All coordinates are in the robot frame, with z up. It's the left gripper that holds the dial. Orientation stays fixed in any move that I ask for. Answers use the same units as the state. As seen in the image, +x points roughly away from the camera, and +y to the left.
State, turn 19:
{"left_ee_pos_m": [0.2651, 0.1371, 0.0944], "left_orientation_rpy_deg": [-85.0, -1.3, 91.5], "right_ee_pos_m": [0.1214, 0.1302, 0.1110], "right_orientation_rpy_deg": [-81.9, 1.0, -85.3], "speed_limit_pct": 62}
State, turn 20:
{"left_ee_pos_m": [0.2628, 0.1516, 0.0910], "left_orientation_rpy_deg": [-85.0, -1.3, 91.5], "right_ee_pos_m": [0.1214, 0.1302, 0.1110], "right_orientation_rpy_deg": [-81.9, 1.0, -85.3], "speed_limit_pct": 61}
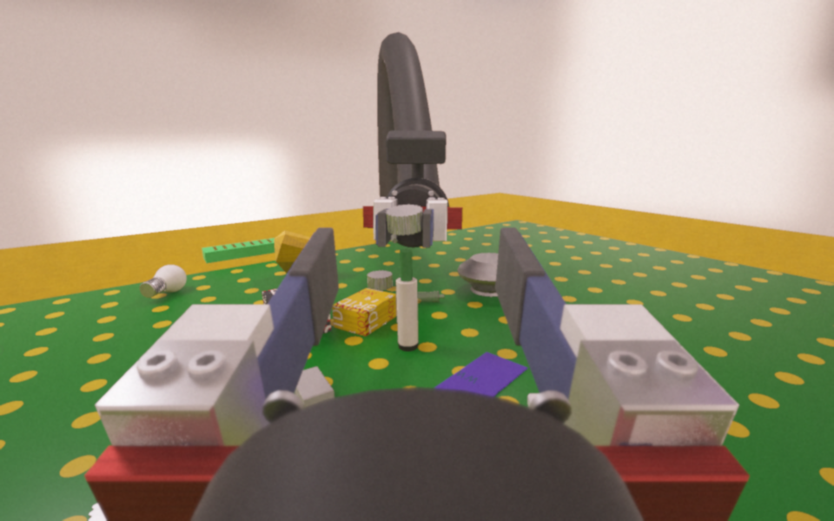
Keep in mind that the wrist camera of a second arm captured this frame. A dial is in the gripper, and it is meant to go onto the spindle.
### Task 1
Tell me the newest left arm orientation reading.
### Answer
[-85.0, -1.3, 91.5]

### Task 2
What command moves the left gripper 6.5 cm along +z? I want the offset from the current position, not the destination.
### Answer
[0.0000, 0.0000, 0.0650]
